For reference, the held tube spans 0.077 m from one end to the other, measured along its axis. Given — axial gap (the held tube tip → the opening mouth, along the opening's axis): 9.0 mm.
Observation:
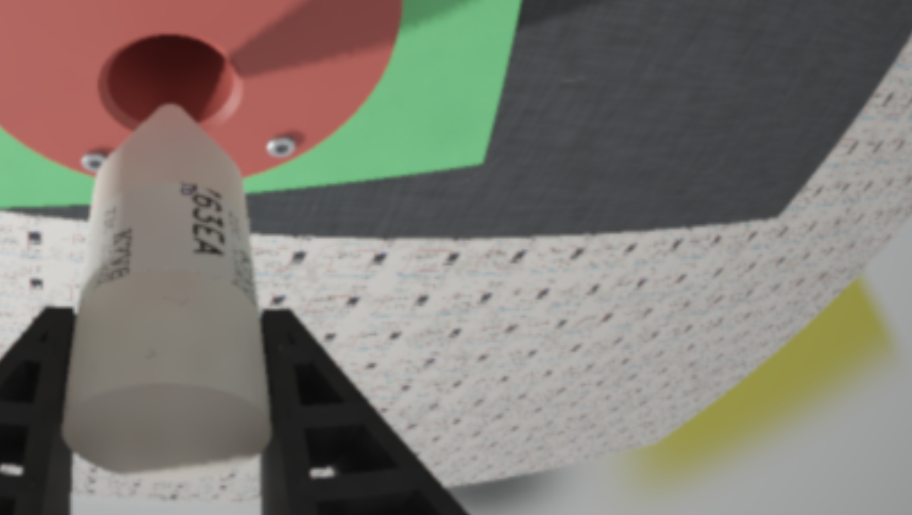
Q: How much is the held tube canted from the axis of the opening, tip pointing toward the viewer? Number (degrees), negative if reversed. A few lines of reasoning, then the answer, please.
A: If it were straight, the held tube would be seen about 45° from end-on
It's seen about 35° from end-on
Its rear end leans 45 - 35 = 10° toward the viewer, so its tip points away from the viewer
So: -10
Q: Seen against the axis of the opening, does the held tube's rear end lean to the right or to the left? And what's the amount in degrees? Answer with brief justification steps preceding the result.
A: Tip at (170, 117)
50 mm back along its center line: (168, 293)
If it were straight, that would be at (168, 323)
The difference has a component of 0.1 px to the left
At about 6.12 px/mm, that's 0.1 / 6.12 = 0.0 mm
Its rear end leans asin(0.0 / 50) = 0° that way
So: 0 deg
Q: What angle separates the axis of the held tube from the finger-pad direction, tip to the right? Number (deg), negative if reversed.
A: 0
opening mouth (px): (170, 89)
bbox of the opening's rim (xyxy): [106, 39, 233, 133]
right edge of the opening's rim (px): (233, 90)
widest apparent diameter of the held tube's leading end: 32 px
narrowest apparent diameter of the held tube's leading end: 26 px
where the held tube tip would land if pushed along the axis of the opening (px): (170, 89)
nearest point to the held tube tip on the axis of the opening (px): (170, 117)
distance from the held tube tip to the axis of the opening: 0.1 mm
